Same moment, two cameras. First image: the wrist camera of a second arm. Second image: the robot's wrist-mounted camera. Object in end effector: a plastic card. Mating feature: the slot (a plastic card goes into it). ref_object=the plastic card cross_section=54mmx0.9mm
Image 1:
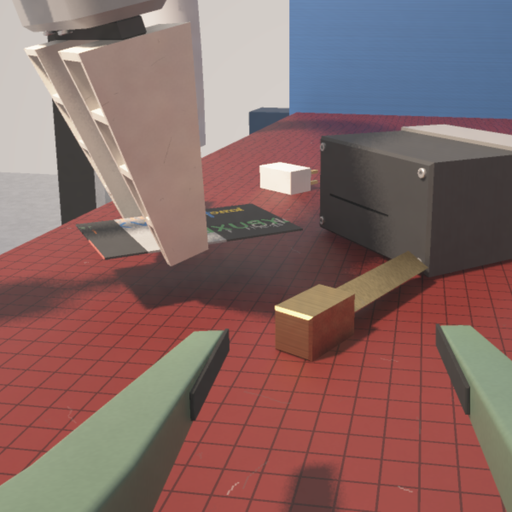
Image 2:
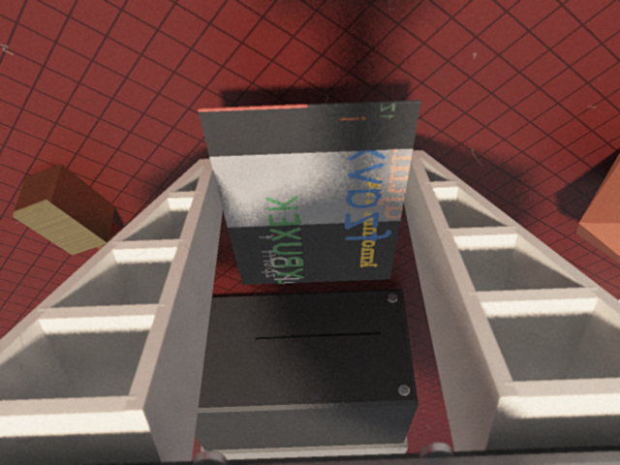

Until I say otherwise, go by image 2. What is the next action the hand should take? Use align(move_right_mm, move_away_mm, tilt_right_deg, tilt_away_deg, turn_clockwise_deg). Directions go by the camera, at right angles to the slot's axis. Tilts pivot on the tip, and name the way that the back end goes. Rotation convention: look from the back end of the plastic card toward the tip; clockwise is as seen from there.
align(0.0, -0.1, 0, 0, 0)
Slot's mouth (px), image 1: (357, 204)
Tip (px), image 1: (275, 215)
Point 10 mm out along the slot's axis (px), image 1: (340, 206)
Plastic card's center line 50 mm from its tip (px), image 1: (174, 229)
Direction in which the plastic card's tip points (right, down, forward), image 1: [0.84, -0.09, 0.53]
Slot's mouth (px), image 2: (318, 335)
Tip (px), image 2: (316, 281)
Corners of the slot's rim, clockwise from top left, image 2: (257, 336), (378, 331), (379, 334), (257, 339)
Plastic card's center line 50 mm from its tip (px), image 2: (312, 196)
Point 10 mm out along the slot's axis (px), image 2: (317, 325)
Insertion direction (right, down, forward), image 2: [0.03, 0.57, 0.82]
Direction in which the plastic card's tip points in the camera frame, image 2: [0.03, 0.57, 0.82]
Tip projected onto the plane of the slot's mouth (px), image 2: (318, 335)
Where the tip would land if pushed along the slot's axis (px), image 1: (357, 204)
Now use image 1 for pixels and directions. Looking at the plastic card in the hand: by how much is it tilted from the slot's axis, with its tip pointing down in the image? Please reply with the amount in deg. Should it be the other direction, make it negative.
+0.2
